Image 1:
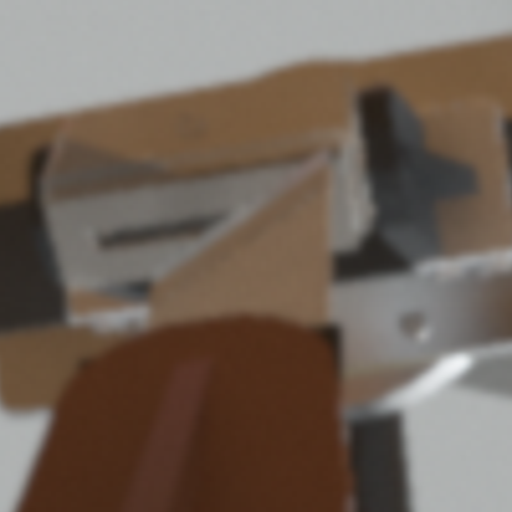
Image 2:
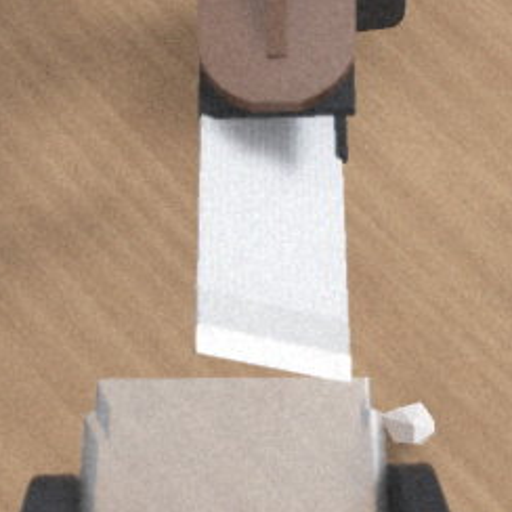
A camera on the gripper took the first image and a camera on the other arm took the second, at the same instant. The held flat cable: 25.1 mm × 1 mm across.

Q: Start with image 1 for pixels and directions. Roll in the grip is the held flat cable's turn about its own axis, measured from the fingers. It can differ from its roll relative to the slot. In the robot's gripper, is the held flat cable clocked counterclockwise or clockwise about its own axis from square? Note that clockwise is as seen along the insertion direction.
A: counterclockwise

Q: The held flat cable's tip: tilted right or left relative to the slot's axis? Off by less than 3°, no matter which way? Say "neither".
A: neither

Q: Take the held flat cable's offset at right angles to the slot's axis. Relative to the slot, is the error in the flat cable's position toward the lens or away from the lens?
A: Toward the lens

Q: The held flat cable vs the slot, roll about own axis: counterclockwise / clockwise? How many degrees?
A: counterclockwise, 28°

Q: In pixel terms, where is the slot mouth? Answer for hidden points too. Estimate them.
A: x=201, y=226

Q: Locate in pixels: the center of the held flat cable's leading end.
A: x=242, y=211

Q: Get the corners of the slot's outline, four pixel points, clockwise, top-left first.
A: x=93, y=235, x=308, y=201, x=311, y=216, x=97, y=250

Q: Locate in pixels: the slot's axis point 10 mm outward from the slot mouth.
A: x=194, y=265

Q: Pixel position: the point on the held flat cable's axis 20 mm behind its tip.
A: x=232, y=297

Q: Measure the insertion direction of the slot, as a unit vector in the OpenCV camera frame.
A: [0.07, -0.44, 0.90]

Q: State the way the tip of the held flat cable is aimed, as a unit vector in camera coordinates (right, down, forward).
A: [0.07, -0.44, 0.90]

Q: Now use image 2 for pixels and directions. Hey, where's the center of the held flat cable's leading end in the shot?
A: x=275, y=368

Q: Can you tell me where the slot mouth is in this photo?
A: x=233, y=394

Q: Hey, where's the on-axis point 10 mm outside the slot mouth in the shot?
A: x=234, y=328

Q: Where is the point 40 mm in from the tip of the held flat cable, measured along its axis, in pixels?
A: x=273, y=135

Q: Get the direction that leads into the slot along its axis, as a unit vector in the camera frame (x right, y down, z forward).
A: [-0.02, 0.96, -0.30]

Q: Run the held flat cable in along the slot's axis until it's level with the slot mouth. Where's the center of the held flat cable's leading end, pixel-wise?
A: x=276, y=403

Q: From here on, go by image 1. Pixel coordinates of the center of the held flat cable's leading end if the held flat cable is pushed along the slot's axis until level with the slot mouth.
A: x=244, y=191
